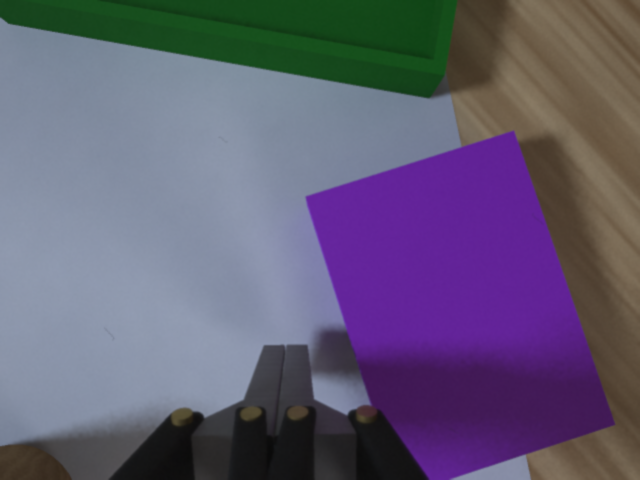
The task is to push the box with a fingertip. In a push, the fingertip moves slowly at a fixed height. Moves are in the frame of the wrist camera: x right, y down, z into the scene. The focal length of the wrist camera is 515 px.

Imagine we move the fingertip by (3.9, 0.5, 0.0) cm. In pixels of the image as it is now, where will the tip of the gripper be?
(416, 385)

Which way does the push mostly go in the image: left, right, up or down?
right

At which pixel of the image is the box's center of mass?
(449, 306)

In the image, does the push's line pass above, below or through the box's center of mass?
Below it

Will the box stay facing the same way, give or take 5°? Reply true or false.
false

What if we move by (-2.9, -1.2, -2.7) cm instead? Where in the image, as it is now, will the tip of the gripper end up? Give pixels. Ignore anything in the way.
(160, 343)
